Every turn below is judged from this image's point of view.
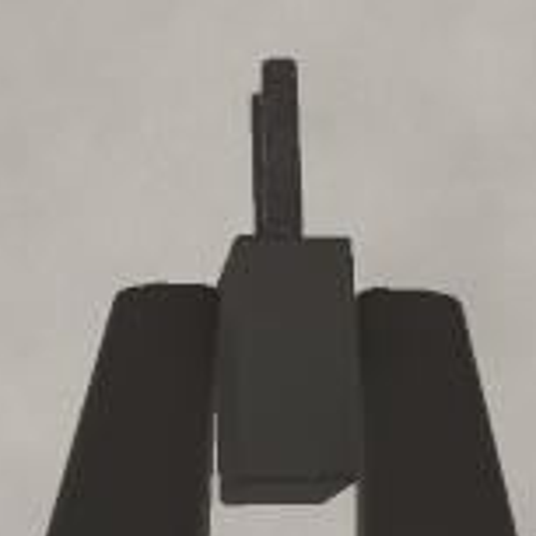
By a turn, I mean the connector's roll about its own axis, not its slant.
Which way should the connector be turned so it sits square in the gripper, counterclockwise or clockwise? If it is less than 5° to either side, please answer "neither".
Counterclockwise
